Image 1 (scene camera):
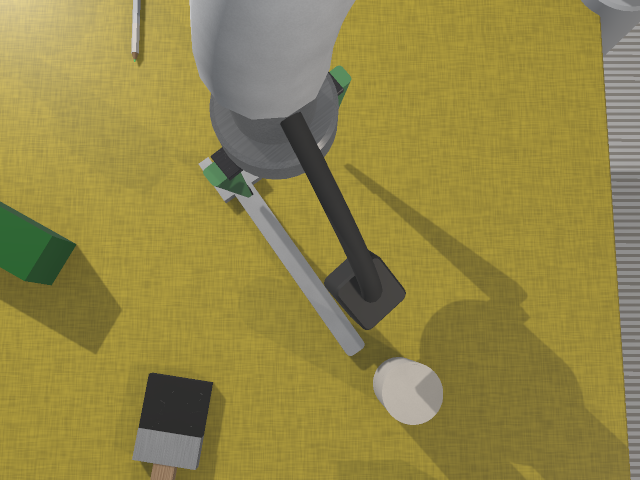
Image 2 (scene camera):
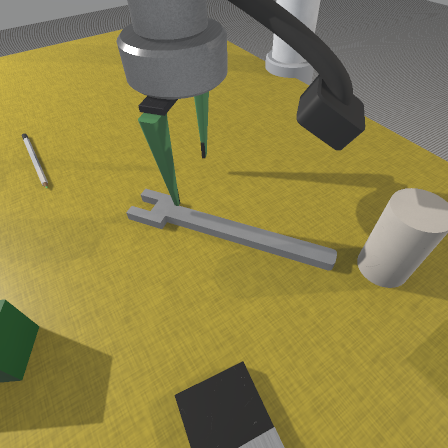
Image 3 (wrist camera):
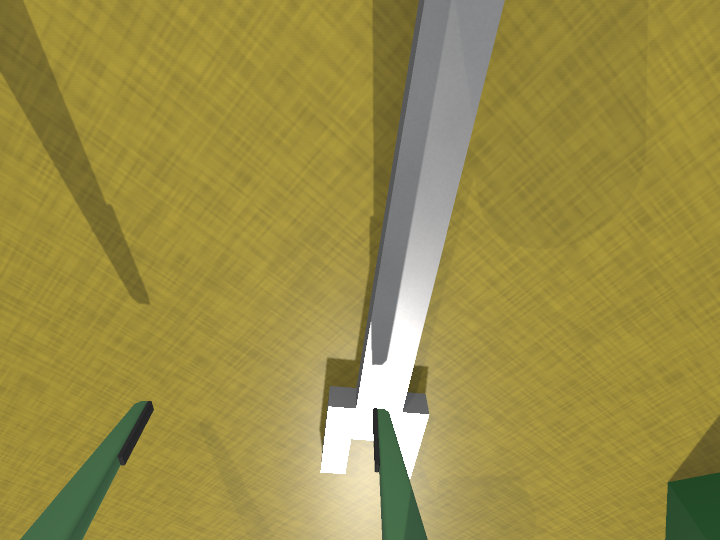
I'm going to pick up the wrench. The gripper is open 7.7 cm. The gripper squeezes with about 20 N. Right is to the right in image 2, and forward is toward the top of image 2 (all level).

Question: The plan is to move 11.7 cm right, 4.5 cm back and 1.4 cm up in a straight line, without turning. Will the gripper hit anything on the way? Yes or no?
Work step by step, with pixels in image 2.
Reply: Path of the gripper's tip: [191, 179] to [306, 197]
Height above the table: 2.1 cm to 3.5 cm
Nothing is in the way.
Answer: No
